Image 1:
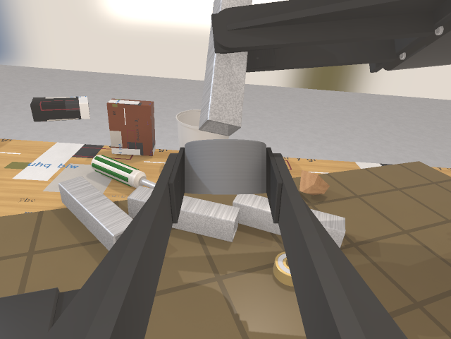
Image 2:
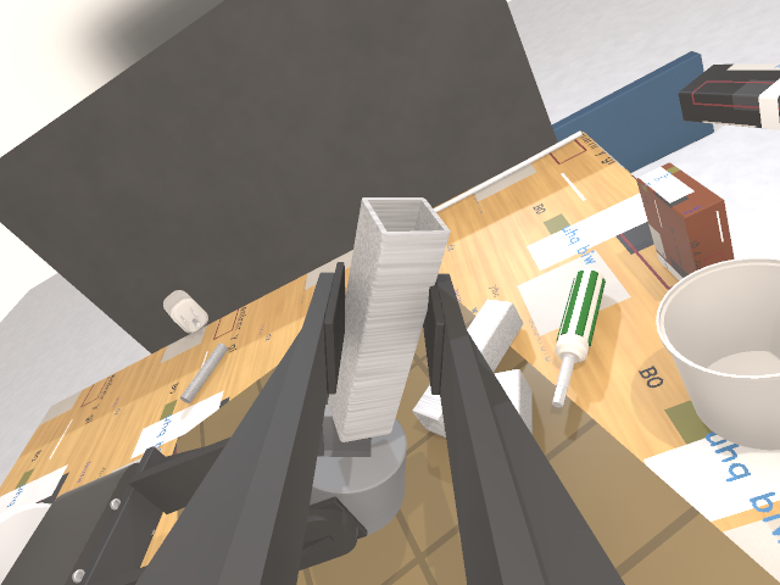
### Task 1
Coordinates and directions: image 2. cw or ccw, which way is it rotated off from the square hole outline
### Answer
ccw
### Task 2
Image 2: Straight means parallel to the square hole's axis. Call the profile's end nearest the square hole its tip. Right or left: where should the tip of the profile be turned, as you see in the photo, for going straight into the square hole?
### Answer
right
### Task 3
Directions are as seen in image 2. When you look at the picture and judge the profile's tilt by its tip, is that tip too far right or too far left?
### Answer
The tip is too far left.
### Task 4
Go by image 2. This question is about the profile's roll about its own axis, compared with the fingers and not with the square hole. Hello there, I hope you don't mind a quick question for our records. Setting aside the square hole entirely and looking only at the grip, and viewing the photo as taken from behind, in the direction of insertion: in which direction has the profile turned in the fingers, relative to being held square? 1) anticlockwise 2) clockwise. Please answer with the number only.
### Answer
1
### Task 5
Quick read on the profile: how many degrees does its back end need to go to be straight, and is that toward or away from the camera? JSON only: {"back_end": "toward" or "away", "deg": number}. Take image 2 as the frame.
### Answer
{"back_end": "away", "deg": 6}
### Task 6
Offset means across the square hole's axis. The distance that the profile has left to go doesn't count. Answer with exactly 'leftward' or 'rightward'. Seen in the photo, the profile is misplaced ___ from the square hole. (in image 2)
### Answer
rightward
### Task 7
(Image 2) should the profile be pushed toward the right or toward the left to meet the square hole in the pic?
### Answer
toward the left
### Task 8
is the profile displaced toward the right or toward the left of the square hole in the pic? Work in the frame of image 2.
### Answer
toward the right
